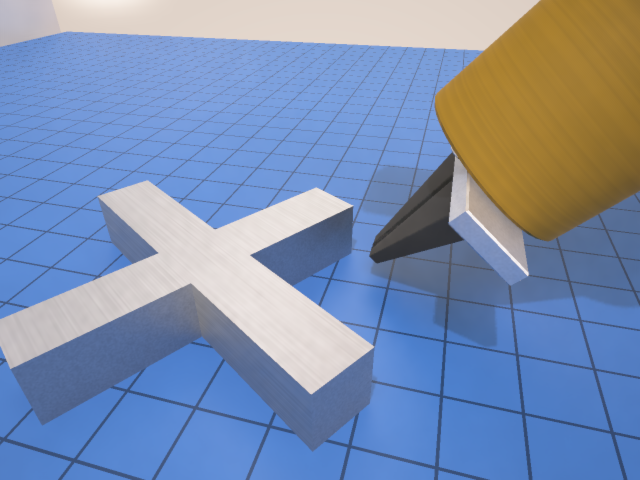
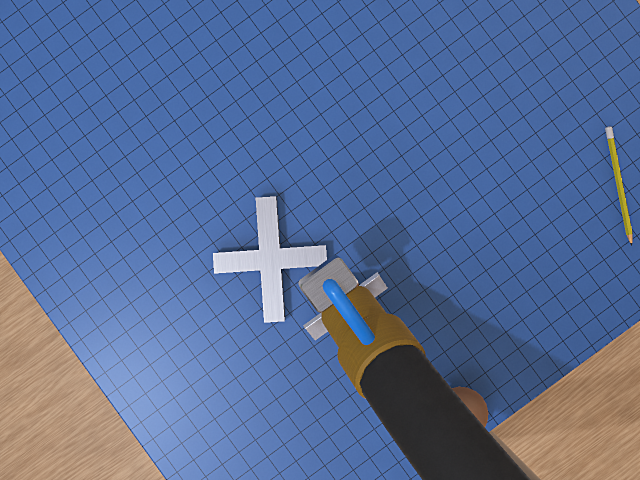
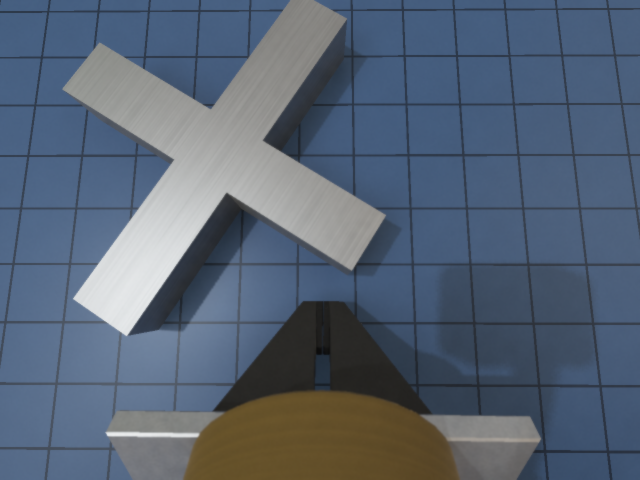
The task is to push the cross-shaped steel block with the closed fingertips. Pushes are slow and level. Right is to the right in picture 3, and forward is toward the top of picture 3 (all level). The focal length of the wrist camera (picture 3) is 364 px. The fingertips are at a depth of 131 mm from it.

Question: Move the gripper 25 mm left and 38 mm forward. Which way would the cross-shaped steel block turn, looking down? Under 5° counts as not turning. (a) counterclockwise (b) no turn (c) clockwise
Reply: a

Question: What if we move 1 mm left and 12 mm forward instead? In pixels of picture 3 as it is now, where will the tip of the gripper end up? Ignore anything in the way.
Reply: [320, 272]

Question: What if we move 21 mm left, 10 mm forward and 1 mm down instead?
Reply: [266, 276]

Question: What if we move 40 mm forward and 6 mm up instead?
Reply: [323, 192]

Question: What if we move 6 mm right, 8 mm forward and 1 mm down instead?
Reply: [340, 281]
